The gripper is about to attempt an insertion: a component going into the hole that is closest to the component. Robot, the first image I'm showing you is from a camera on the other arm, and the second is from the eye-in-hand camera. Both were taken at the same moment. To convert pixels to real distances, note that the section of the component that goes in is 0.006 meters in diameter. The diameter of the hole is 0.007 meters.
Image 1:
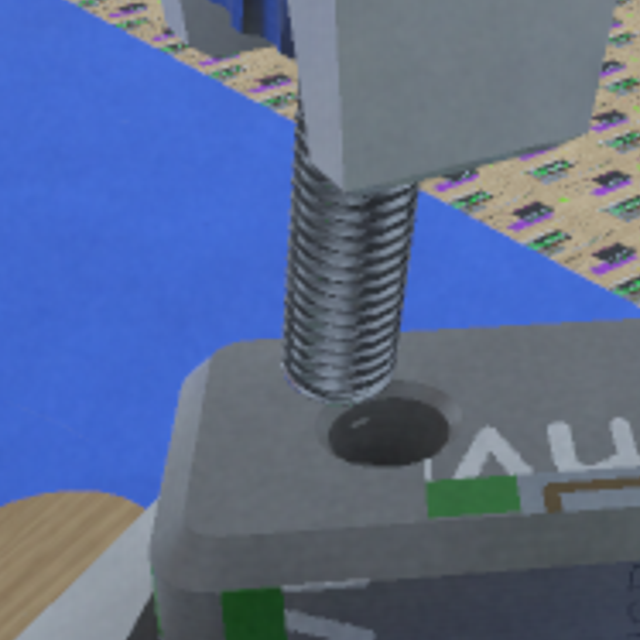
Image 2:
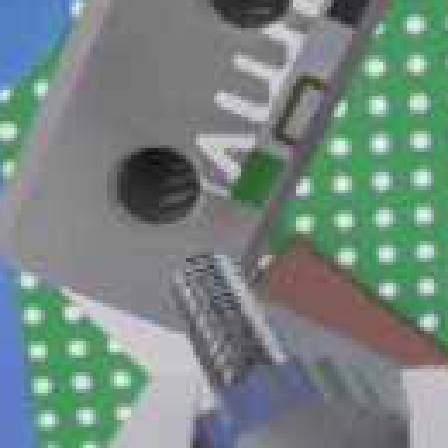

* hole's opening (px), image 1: [389, 422]
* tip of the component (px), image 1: [338, 364]
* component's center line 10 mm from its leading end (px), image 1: [352, 222]
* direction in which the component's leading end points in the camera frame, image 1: [-0.17, 0.77, 0.62]
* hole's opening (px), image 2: [157, 189]
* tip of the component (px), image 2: [205, 284]
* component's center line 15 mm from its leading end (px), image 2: [253, 381]
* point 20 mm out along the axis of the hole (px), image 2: [130, 305]
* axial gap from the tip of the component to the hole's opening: 8.0 mm
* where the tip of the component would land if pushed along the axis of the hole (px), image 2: [211, 240]
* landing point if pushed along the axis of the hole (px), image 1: [346, 490]
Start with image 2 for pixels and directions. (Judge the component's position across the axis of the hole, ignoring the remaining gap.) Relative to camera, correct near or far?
Near
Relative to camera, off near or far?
Far
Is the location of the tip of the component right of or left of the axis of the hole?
right
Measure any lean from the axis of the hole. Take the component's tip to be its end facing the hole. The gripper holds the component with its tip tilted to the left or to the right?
The tip is tilted to the left.
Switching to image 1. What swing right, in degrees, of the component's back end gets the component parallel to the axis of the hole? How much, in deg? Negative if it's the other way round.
-6
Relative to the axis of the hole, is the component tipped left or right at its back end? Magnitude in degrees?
6° right
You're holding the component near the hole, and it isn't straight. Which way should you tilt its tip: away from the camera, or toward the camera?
toward
